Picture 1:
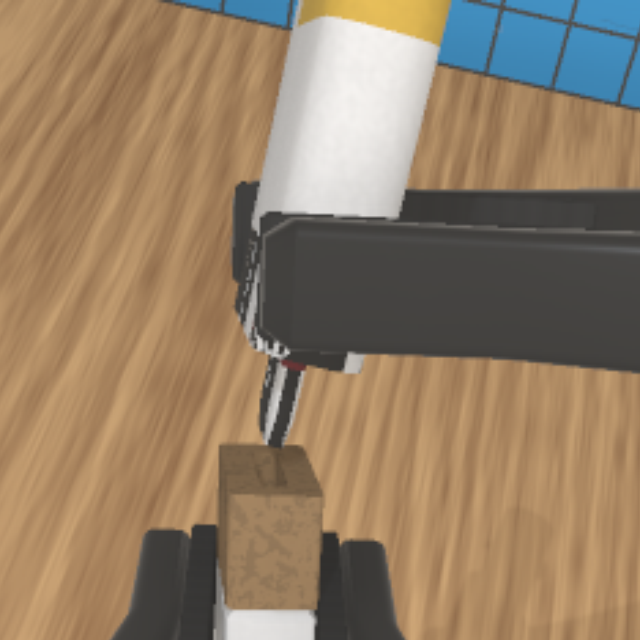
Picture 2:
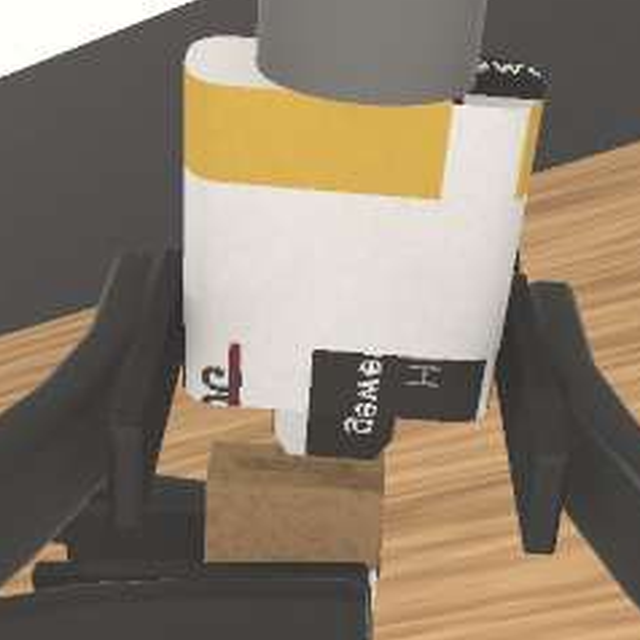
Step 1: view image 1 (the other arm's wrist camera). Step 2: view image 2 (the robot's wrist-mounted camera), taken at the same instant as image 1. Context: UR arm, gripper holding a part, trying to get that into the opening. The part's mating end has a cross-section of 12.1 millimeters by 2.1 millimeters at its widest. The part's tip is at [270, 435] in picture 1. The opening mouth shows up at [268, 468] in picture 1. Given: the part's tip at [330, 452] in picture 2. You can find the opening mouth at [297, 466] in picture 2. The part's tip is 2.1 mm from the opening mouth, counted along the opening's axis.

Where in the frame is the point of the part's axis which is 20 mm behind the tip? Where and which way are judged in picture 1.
[322, 202]

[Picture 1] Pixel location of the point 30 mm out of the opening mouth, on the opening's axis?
[285, 94]

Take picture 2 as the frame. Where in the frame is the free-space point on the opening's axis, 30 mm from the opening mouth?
[313, 187]

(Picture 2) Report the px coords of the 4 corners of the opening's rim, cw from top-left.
[238, 456], [356, 463], [356, 476], [236, 468]

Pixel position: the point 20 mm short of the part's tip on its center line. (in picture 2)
[345, 289]

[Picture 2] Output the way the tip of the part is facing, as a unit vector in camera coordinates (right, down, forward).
[-0.08, 0.78, 0.63]

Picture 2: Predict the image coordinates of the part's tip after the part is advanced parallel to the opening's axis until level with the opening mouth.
[329, 469]

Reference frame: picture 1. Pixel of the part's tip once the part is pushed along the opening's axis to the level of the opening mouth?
[269, 459]

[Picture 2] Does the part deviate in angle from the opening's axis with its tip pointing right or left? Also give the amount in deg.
1° left

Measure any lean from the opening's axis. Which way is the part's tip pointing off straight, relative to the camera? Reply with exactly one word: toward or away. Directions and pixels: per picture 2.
away

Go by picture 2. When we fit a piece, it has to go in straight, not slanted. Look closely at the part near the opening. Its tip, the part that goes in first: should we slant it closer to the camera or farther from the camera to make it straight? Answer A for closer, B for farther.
A

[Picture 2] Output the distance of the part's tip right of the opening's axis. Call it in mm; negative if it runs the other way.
3.3

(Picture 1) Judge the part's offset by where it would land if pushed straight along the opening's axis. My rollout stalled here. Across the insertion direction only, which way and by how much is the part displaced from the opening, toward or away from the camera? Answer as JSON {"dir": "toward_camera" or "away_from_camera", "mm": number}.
{"dir": "away_from_camera", "mm": 3.3}

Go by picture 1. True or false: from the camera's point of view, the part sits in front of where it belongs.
False
